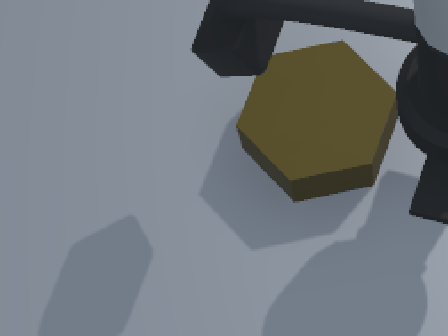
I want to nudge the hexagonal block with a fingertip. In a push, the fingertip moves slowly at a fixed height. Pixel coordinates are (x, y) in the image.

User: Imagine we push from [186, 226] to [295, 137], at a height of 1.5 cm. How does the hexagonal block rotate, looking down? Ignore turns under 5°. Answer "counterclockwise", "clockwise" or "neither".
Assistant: neither
